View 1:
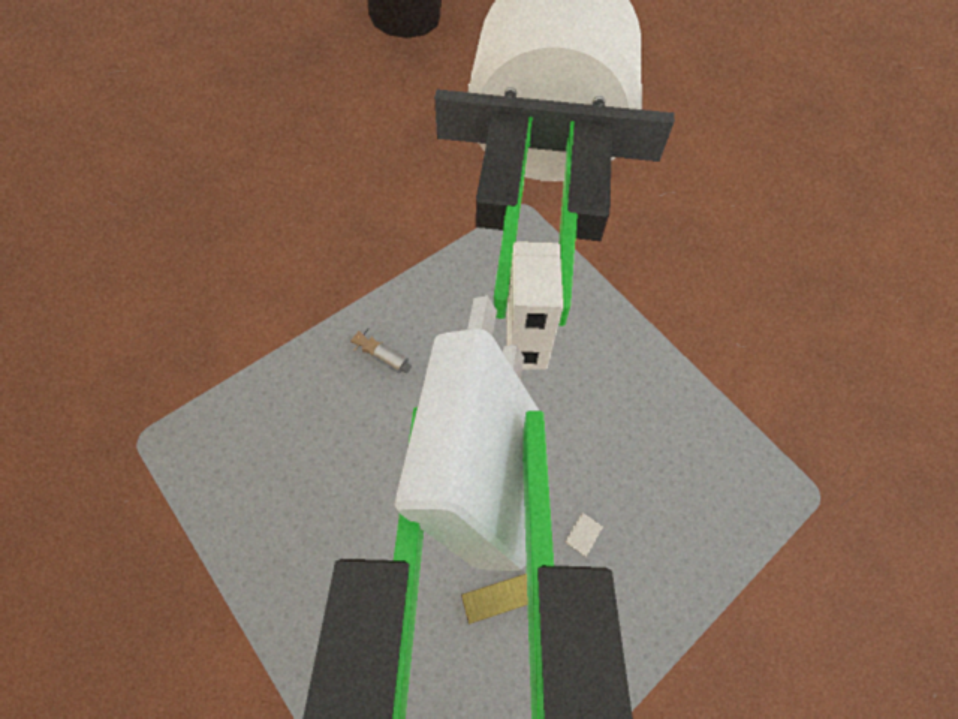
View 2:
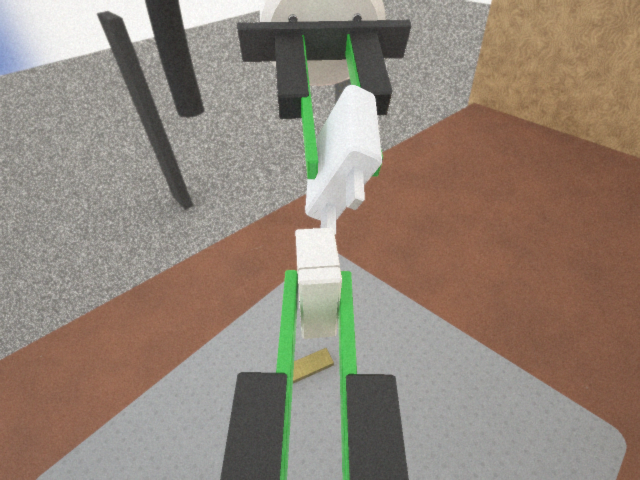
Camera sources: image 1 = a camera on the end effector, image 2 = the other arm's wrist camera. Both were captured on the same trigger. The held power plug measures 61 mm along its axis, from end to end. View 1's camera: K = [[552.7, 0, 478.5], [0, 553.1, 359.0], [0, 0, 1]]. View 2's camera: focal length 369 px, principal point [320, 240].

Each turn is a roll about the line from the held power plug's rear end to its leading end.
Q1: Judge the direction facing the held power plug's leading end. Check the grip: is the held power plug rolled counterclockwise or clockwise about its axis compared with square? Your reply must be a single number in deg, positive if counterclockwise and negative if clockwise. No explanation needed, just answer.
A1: -24.4

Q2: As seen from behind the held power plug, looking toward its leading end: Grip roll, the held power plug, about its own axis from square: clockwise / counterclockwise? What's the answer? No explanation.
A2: Counterclockwise

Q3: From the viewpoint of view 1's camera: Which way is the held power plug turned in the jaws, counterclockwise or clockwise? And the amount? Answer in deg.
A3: Counterclockwise, 24.4°

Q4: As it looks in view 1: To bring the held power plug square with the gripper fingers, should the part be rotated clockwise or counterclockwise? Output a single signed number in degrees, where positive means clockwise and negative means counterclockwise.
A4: +24.4

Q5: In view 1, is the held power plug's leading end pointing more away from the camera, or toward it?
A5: Away
